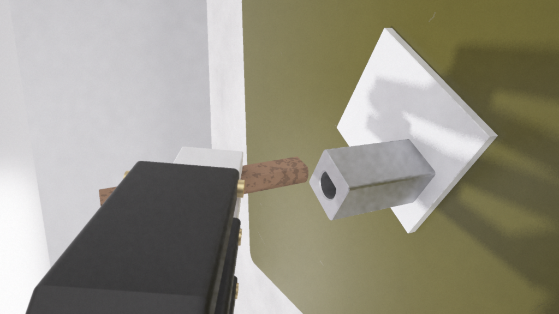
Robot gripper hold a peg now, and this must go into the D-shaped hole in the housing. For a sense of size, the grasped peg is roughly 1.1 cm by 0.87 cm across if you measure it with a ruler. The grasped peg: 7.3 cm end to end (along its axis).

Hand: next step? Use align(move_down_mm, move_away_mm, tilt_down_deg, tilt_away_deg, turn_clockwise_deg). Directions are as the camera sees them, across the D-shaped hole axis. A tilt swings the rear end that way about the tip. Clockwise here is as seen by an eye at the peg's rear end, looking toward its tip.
align(8.3, 5.3, -2, -4, 21)

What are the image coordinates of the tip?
(301, 168)

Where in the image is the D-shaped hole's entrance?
(327, 185)

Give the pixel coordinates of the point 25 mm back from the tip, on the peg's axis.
(241, 179)

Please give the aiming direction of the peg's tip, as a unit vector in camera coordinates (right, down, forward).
[0.91, -0.15, 0.38]

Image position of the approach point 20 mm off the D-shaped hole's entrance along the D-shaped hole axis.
(284, 192)

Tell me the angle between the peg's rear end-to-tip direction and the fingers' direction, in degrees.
66

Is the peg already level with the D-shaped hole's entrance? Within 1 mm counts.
No

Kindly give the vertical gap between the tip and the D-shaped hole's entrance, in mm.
13.6

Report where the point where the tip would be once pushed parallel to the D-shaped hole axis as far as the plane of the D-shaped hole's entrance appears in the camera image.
(330, 164)
